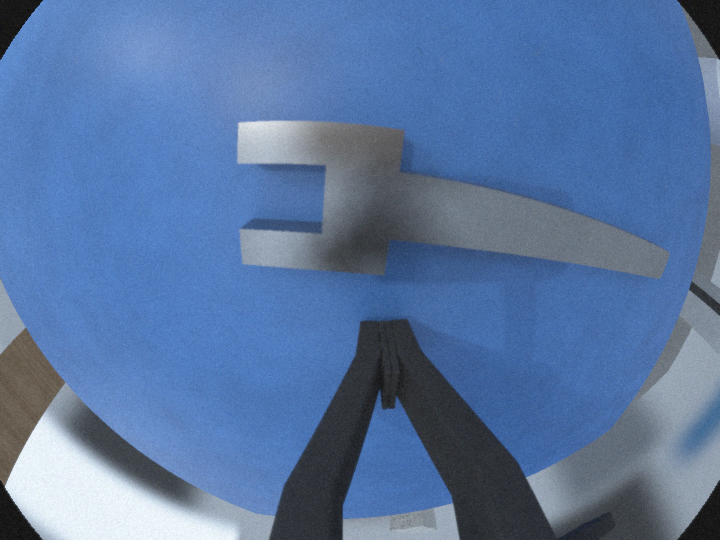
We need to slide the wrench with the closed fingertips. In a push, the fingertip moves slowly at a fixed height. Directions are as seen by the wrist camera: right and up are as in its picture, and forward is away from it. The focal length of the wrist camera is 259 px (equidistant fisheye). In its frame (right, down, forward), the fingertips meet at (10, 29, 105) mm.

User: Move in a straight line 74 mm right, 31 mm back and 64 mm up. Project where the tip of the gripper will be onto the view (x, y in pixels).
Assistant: (572, 182)

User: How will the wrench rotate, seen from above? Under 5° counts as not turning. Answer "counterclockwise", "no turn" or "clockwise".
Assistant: clockwise

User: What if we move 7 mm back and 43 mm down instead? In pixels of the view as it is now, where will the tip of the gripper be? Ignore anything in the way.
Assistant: (382, 435)
